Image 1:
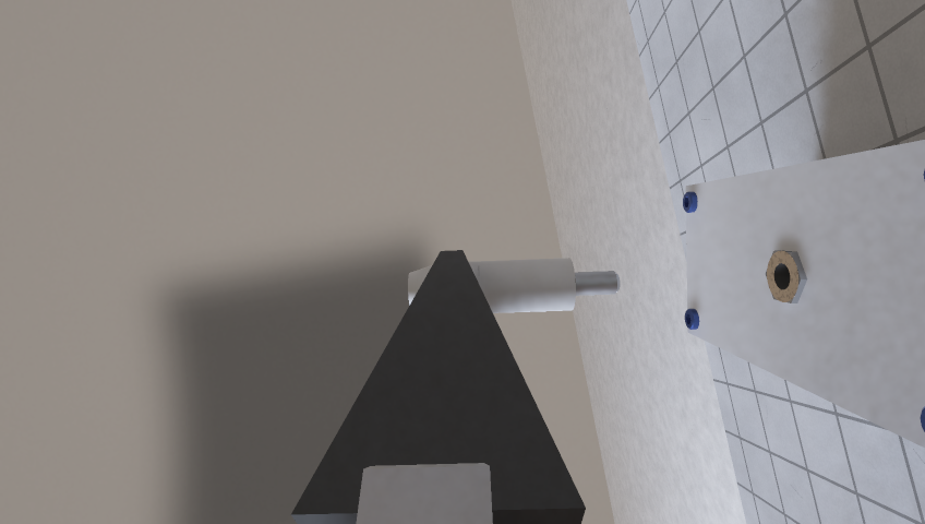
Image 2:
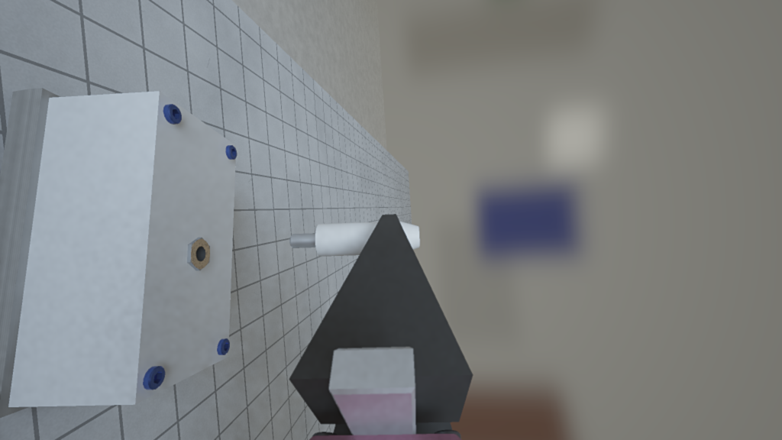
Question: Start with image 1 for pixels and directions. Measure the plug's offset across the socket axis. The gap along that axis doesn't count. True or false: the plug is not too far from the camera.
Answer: False

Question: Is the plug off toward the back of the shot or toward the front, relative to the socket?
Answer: Toward the back

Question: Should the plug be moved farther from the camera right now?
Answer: No
